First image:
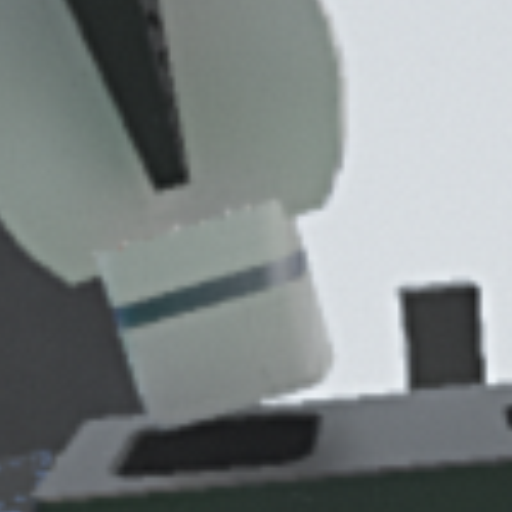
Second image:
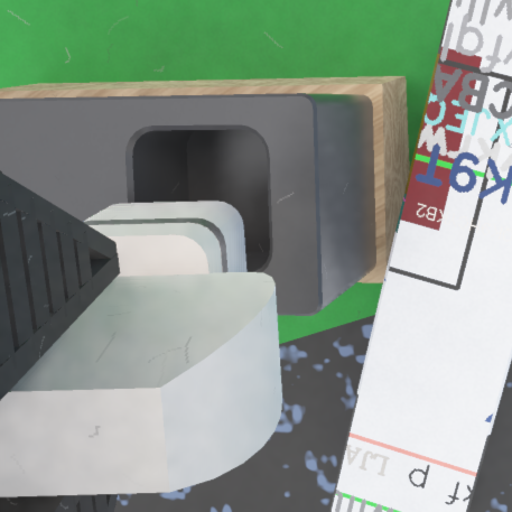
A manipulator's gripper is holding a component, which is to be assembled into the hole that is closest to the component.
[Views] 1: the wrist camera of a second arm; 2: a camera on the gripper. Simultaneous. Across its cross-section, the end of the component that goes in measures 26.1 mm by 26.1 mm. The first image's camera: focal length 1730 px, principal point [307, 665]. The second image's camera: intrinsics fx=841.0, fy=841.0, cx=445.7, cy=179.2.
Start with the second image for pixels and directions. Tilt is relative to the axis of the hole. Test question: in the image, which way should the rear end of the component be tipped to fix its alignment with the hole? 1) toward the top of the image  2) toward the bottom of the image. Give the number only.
1

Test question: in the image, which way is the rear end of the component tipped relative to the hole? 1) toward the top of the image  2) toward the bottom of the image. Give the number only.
2

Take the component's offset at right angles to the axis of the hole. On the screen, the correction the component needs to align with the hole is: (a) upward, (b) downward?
(a) upward

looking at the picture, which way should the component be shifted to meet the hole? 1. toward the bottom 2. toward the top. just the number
2

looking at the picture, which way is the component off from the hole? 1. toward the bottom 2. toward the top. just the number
1

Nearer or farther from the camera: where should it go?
nearer

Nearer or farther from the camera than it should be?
farther

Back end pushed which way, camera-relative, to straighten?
Away from the camera.
